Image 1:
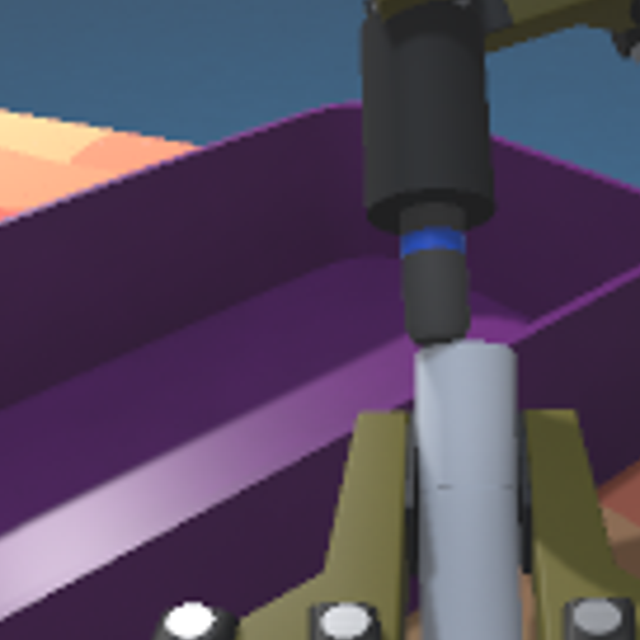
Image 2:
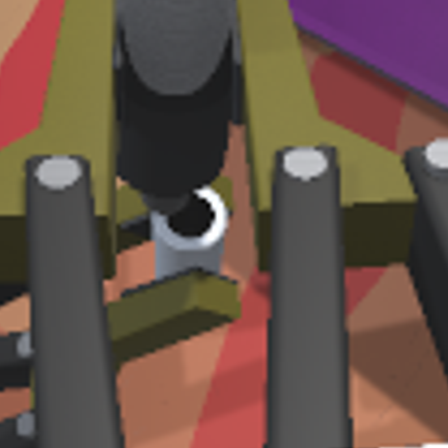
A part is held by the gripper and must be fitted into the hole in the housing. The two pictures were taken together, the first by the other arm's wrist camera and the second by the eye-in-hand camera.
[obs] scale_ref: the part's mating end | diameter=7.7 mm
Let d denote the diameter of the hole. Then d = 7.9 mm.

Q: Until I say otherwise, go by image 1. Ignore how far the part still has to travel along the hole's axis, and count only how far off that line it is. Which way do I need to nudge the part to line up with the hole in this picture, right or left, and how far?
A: Right, 3 mm
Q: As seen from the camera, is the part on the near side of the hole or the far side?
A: near
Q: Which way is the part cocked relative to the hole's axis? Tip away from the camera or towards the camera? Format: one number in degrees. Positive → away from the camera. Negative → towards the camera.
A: -2
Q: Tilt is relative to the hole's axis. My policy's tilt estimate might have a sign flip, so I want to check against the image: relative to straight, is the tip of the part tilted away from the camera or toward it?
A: The tip is tilted toward the camera.
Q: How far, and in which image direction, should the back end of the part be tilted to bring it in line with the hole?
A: 3° to the right
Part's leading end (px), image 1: (438, 342)
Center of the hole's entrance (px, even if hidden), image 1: (465, 350)
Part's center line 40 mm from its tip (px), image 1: (421, 35)
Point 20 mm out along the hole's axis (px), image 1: (462, 192)
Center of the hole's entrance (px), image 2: (190, 216)
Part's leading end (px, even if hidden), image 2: (164, 198)
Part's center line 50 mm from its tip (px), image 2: (176, 22)
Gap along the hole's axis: 0 mm
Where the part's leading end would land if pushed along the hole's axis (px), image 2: (164, 199)
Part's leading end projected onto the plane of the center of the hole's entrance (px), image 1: (438, 344)
